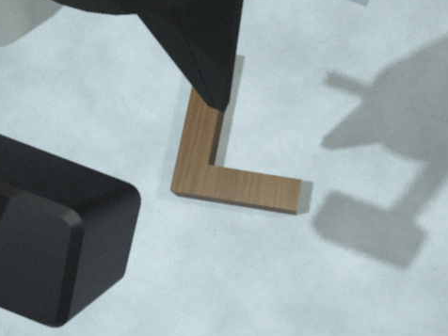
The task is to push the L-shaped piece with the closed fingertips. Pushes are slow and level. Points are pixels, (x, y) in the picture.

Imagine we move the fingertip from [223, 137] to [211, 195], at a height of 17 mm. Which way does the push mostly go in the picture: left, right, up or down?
down

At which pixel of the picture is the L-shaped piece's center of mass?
[222, 147]

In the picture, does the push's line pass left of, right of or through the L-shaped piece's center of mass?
Through it

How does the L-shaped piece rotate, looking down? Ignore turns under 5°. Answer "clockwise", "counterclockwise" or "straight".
straight
